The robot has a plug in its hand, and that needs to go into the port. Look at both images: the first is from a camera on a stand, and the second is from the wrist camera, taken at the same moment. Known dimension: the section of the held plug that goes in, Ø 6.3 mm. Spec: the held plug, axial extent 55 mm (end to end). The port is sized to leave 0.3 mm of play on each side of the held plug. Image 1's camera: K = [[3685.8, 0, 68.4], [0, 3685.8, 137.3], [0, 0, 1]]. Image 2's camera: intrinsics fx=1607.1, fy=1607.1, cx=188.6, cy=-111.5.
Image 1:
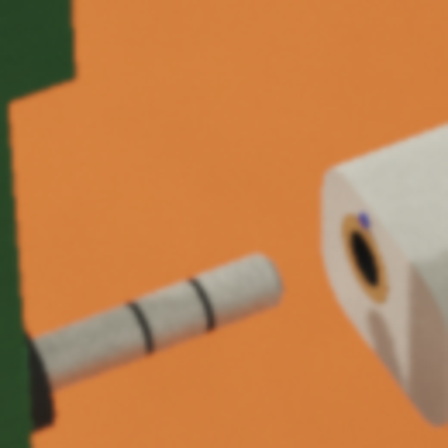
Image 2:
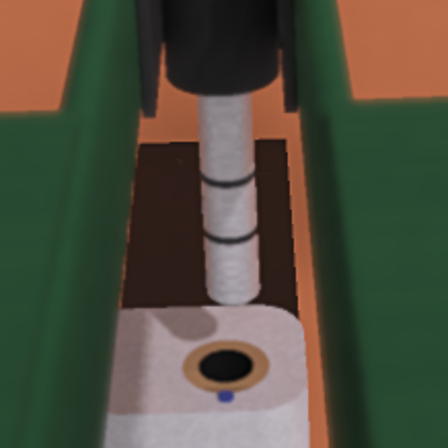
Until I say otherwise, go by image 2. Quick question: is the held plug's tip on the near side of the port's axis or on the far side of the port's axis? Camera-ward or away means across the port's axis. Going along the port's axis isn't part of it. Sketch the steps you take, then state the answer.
Image 2: tip at [233, 295], port at [226, 366]
Image 1: tip at [274, 276], port at [365, 258]
Let g be the gap along the axis, d the offset away from image 2's camera, and s the offset to the right in image 2
s ≈ 1.4 mm
In image 2 it looks 8.1 mm out along the axis: 0.81 g + 0.58 d = 8.1
In image 1 it looks -1.7 mm across the axis (down is positive): 0.65 d - 0.76 s = -1.7
Solving: g = 10.7 mm, d = -1.0 mm
So: near side
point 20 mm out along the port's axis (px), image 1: [205, 319]
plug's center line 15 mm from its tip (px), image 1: [153, 323]
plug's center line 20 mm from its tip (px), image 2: [226, 148]
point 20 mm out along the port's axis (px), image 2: [218, 224]
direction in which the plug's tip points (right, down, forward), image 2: [0.05, 0.94, 0.33]
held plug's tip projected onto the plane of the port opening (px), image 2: [237, 370]
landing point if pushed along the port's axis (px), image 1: [359, 244]
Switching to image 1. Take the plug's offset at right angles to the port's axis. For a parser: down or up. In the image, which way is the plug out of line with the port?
up
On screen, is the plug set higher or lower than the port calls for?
higher
